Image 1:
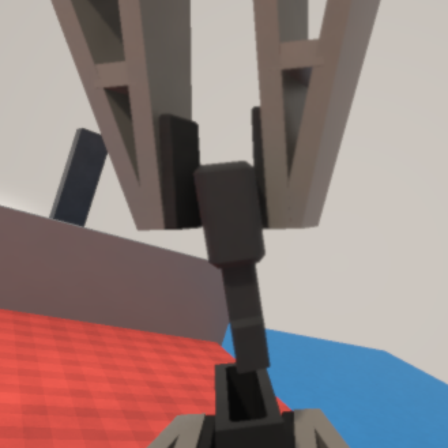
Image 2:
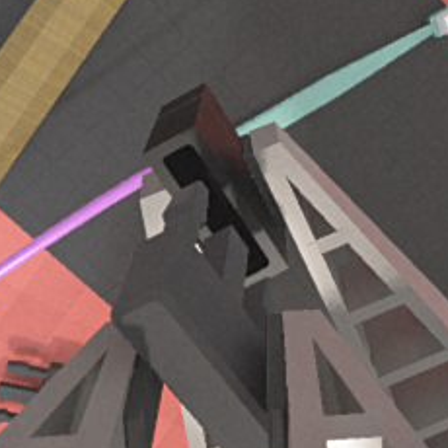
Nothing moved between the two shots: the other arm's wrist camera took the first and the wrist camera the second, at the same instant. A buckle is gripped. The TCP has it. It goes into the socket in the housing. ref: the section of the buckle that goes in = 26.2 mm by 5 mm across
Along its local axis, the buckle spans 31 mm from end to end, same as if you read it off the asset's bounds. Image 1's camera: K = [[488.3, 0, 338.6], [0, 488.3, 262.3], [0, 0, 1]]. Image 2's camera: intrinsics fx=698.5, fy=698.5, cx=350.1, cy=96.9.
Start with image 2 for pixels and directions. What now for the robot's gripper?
Swing the buckle's tail end 3 degrees to the right and 6 degrees nearer to the camera, pivoting on its leading end. Shift the buckle 2 mm to the left and 1 mm nearer to the camera. Then push it straight in.

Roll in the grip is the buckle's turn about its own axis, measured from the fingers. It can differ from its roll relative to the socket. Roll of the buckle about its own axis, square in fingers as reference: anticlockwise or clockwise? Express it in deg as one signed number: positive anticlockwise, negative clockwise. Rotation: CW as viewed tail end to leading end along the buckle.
30
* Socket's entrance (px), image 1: (243, 388)
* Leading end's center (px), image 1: (248, 344)
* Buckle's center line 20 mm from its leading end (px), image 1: (231, 231)
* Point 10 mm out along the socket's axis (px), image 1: (241, 334)
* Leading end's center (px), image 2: (226, 241)
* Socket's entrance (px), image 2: (218, 213)
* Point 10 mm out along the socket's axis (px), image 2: (215, 241)
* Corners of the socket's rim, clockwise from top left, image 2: (159, 158), (190, 141), (272, 264), (243, 280)
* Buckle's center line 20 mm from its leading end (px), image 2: (212, 328)
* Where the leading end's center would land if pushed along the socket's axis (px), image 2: (228, 218)
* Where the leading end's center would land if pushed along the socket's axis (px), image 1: (250, 391)

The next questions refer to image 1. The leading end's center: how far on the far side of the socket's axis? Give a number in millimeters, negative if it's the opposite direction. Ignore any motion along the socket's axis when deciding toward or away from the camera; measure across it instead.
-2
